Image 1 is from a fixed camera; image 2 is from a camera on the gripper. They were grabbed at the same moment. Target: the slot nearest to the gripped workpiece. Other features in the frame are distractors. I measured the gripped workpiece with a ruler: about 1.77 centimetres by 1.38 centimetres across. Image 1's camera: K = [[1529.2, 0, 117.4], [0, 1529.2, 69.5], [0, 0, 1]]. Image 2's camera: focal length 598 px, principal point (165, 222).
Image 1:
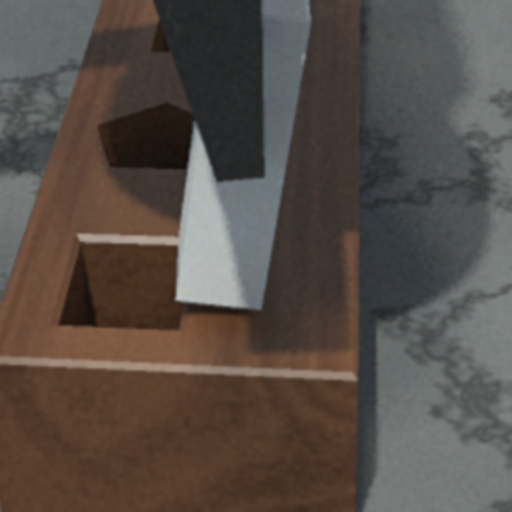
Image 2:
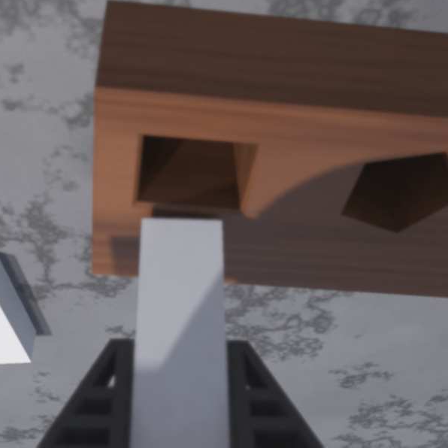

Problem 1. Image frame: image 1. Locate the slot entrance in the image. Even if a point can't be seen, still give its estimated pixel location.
(127, 280)
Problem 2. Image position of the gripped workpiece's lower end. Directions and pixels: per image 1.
(218, 273)
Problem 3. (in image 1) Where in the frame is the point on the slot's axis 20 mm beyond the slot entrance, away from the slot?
(120, 181)
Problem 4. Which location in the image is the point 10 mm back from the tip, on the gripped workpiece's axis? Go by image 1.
(226, 224)
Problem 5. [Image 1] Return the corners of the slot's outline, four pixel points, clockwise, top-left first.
(80, 237), (193, 240), (178, 327), (56, 322)
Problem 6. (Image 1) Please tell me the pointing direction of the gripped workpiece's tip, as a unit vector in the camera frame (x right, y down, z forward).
[-0.09, 0.86, 0.50]
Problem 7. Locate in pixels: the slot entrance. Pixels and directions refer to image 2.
(195, 177)
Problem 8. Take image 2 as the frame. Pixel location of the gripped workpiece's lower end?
(180, 234)
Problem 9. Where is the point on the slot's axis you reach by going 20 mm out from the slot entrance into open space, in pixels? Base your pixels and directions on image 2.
(197, 249)
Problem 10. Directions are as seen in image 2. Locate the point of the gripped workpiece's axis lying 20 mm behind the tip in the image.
(179, 313)
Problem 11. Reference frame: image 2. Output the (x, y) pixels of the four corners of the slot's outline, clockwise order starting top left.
(142, 137), (259, 147), (240, 212), (136, 204)
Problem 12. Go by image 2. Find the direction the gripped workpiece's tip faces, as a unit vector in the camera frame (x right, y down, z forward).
[0.02, -0.84, 0.54]
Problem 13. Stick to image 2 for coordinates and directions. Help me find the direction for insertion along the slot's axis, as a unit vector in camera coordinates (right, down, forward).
[0.01, -0.75, 0.66]
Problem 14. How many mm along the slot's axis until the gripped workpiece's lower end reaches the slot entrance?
3 mm
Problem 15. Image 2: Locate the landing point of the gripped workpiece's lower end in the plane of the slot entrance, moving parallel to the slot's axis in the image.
(180, 224)
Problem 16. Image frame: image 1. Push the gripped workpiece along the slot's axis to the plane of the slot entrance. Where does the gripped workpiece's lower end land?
(219, 288)
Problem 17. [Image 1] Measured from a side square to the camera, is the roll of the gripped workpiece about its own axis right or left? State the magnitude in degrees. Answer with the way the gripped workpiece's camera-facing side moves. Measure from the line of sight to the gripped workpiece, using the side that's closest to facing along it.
5.0° right
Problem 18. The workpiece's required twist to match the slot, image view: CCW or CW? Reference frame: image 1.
CW
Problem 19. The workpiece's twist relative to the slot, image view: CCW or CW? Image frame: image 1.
CCW
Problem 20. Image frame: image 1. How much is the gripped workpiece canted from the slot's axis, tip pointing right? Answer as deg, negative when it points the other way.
-8.6
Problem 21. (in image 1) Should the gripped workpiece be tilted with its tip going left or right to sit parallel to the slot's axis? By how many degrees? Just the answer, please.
8.6° right
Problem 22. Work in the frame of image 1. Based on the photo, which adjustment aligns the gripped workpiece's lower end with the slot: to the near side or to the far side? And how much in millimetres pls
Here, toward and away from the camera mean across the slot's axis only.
3 mm to the far side
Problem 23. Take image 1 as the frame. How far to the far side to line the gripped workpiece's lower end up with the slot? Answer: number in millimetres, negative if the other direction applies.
3
